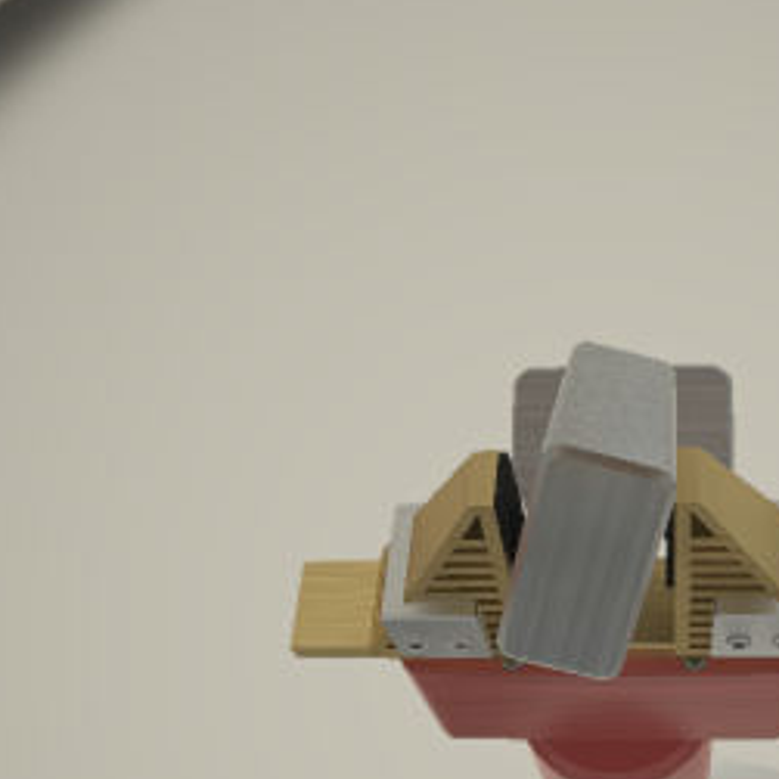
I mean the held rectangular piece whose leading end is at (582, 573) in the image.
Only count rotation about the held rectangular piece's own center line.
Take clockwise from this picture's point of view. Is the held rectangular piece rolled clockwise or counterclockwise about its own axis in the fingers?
Clockwise
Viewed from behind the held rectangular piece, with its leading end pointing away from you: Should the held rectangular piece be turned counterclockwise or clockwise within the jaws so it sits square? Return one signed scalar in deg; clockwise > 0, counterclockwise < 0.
16
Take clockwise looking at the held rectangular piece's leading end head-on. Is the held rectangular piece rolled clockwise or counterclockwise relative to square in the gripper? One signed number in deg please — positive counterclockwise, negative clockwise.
-16
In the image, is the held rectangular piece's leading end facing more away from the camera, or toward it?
Toward
